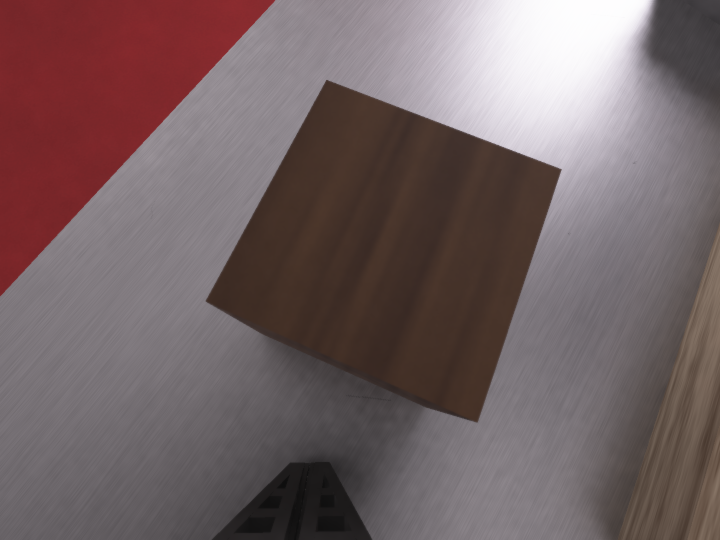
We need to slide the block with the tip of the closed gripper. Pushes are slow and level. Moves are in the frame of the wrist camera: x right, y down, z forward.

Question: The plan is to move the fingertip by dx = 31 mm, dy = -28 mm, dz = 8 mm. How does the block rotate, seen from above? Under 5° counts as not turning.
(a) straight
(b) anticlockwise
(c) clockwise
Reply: b

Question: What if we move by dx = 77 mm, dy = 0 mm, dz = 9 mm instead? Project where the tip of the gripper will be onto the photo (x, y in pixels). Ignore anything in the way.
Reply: (557, 457)

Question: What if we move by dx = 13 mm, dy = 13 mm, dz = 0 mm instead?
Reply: (356, 517)
